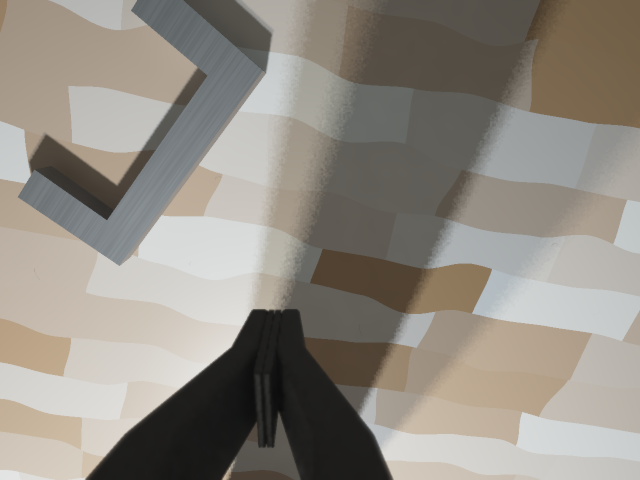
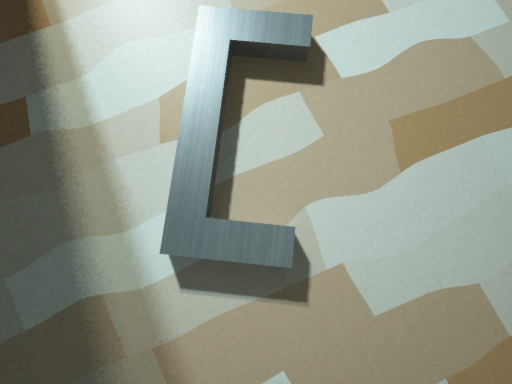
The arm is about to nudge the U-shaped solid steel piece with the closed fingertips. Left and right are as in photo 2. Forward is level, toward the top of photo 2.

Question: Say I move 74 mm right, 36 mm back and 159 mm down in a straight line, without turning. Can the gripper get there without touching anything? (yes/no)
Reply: no
